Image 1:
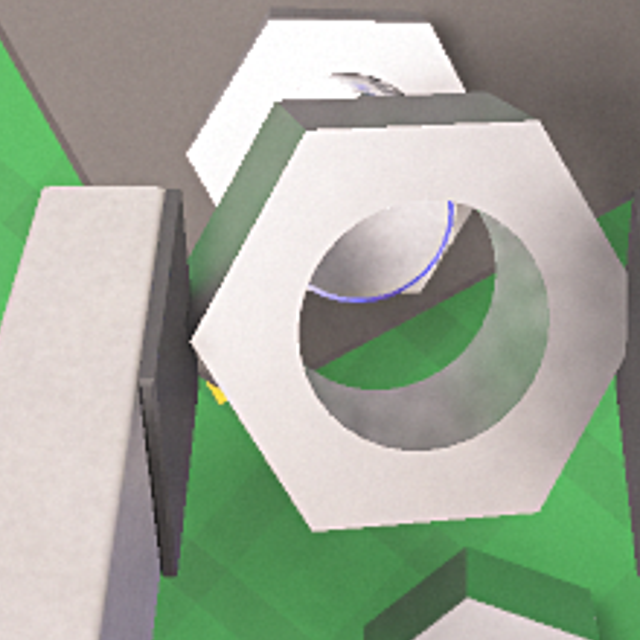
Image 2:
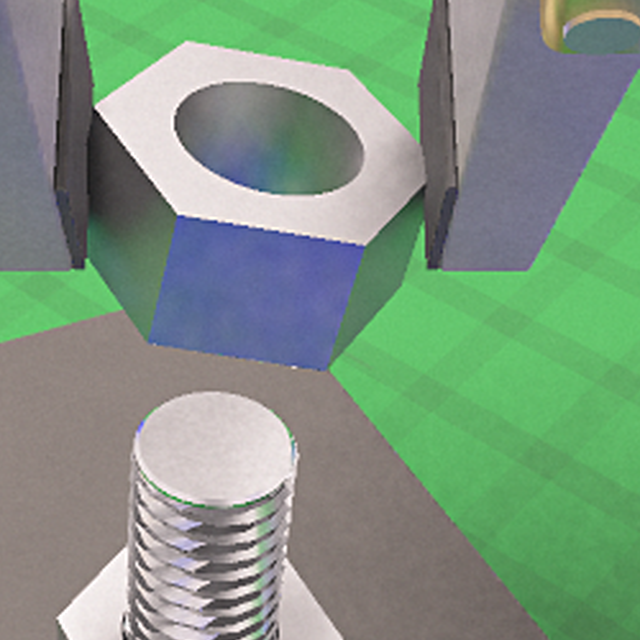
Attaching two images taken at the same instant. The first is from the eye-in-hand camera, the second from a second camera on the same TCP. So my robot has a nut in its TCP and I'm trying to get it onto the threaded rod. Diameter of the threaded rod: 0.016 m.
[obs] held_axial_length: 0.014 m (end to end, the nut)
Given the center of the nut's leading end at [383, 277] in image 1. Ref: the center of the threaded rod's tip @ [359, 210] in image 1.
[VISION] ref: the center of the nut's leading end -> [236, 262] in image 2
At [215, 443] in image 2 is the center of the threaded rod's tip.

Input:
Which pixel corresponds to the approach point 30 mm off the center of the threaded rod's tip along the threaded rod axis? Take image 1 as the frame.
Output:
[381, 297]
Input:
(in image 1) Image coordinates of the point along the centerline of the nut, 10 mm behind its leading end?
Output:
[413, 312]
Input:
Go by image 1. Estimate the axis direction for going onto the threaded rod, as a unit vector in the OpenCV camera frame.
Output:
[-0.07, -0.13, 0.99]
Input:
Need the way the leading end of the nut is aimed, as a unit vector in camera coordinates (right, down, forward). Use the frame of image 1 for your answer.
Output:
[-0.21, -0.14, 0.97]
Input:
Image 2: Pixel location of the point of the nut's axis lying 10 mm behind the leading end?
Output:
[260, 171]
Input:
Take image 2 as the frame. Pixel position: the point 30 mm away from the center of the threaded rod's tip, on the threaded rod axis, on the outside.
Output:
[235, 185]
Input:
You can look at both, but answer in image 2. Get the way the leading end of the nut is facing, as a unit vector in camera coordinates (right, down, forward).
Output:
[-0.21, 0.80, 0.56]
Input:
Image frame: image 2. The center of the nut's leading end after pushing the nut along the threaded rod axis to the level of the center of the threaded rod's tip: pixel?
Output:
[221, 447]
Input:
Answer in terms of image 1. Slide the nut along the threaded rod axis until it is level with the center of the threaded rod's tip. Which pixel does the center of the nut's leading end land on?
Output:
[366, 216]
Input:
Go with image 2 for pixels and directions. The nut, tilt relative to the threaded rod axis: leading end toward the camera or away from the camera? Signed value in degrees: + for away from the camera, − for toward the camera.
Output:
0
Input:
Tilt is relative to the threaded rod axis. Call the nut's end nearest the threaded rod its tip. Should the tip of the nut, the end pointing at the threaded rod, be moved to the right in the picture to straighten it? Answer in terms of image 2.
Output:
Yes
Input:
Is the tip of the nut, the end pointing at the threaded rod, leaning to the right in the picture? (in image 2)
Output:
No
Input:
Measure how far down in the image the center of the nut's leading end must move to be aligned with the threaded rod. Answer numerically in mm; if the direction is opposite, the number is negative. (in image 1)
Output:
-0.5
